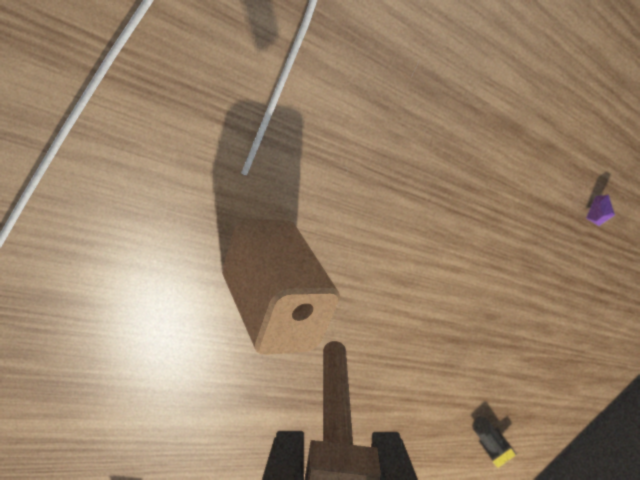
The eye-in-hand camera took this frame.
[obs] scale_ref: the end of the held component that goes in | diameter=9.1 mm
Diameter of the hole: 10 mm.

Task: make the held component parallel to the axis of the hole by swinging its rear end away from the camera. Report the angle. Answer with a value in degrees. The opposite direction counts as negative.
+28
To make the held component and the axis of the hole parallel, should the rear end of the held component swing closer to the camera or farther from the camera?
Farther
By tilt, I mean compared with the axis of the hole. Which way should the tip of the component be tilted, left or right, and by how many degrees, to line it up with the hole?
Left, 14 degrees
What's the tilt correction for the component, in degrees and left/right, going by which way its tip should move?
14° left
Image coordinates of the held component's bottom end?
[334, 351]
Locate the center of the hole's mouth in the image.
[302, 312]
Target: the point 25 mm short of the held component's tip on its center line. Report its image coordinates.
[335, 387]
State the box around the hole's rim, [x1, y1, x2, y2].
[291, 303, 313, 320]
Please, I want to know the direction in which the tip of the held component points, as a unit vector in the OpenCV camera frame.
[0.01, -0.31, 0.95]
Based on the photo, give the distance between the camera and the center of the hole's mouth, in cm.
24.3 cm
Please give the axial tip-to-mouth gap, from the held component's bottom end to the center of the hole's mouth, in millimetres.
26.2
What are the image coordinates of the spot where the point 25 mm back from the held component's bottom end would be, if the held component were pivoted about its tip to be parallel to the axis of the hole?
[363, 401]
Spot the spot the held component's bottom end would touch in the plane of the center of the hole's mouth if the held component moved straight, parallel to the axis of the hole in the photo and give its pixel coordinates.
[309, 306]
